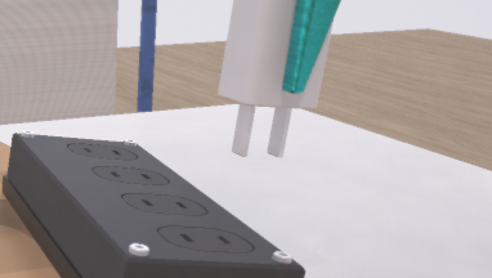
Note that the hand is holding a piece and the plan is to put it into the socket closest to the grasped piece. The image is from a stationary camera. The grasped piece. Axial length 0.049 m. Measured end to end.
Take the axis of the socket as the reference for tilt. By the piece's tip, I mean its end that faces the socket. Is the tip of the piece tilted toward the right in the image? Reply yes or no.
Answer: yes
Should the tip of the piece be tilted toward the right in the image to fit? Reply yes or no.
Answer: no
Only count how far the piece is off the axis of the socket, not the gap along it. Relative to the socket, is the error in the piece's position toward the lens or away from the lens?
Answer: Toward the lens
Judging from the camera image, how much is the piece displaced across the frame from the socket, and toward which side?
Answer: 10 mm toward the right
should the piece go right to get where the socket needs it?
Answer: no
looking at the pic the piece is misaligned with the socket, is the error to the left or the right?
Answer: to the right
